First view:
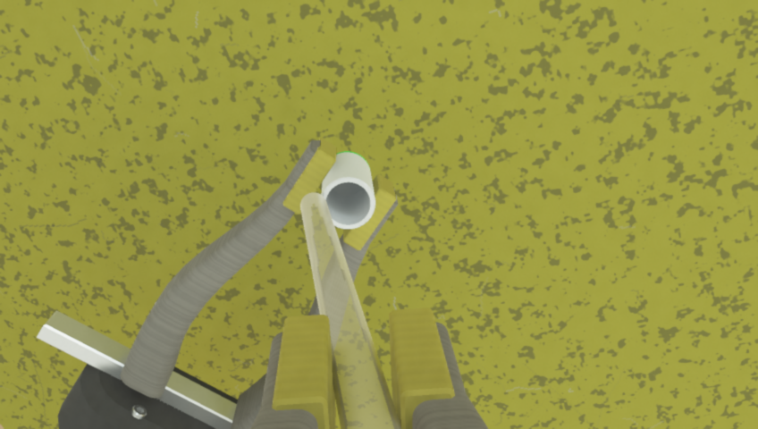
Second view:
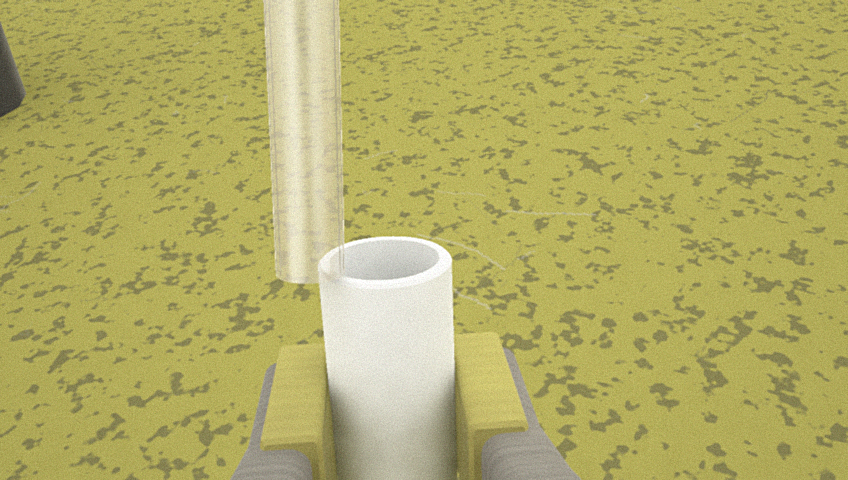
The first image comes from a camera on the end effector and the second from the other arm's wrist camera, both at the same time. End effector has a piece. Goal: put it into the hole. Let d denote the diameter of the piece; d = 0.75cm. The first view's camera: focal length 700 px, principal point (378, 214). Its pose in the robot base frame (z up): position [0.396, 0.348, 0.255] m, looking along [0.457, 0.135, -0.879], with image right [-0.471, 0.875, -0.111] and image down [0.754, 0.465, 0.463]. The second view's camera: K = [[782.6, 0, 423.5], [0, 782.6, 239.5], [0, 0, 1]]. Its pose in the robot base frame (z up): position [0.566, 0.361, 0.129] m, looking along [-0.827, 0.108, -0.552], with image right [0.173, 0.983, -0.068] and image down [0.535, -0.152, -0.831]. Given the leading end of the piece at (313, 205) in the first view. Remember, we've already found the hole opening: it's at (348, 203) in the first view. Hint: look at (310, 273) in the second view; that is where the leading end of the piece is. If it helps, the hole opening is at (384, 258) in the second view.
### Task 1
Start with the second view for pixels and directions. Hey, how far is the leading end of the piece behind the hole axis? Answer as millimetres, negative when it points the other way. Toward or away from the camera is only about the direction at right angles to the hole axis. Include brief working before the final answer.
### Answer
The second view: tip at (310, 273), hole at (384, 258)
The first view: tip at (313, 205), hole at (348, 203)
Let g be the gap along the axis, d the offset away from the second view's camera, and s the offset to the right in the second view
s ≈ -8.5 mm
In the second view it looks -1.1 mm out along the axis: 0.93 g + 0.37 d + 0.02 s = -1.1
In the first view it looks 0.0 mm out along the axis: 0.3 g - 0.8 d + 0.51 s = 0.0
Solving: g = 1.0 mm, d = -5.0 mm
Answer: -5.0
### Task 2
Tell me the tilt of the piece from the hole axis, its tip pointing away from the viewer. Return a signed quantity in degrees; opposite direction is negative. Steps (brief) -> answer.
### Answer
Tip at (310, 273)
20 mm back along its center line: (304, 89)
If it were straight, that would be at (293, 91)
The difference has a component of 3.2 px away from the viewer
At about 1.61 px/mm, that's 3.2 / 1.61 = 2.0 mm
Its back end leans asin(2.0 / 20) = 6° that way, so its tip points toward the viewer
Answer: -6
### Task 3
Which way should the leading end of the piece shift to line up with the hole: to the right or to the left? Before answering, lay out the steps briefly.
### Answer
Tip at (310, 273), hole at (384, 258)
Gap along the axis ≈ 1.0 mm
Pushed straight in, it lands at (311, 281)
Its miss has a component of 74.6 px to the left
Scale that way ≈ 8.77 px/mm
Offset = 74.6 / 8.77 = 8.5 mm
Answer: right
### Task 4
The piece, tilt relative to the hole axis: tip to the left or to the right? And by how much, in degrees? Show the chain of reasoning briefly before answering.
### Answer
Tip at (310, 273)
20 mm back along its center line: (304, 89)
If it were straight, that would be at (293, 91)
The difference has a component of 10.7 px to the right
At about 9.81 px/mm, that's 10.7 / 9.81 = 1.1 mm
Its back end leans asin(1.1 / 20) = 3° that way, so its tip points to the left
Answer: 3° left
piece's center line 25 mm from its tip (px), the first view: (319, 229)
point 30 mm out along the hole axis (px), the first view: (349, 240)
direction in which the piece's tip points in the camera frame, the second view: [0.00, 0.97, 0.25]
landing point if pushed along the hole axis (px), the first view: (313, 204)
